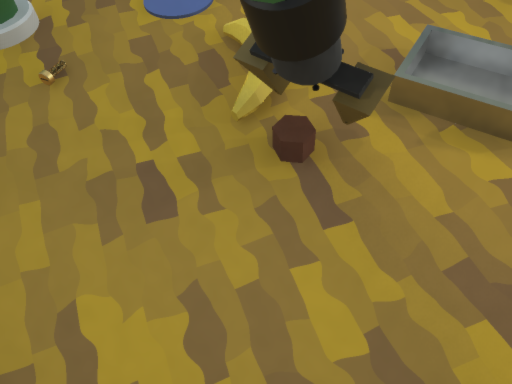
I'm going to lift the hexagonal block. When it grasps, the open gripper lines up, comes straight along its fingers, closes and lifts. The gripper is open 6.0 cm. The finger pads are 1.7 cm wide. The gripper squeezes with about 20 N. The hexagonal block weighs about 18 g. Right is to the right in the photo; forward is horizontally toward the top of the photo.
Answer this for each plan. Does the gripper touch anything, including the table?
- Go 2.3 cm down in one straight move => No.
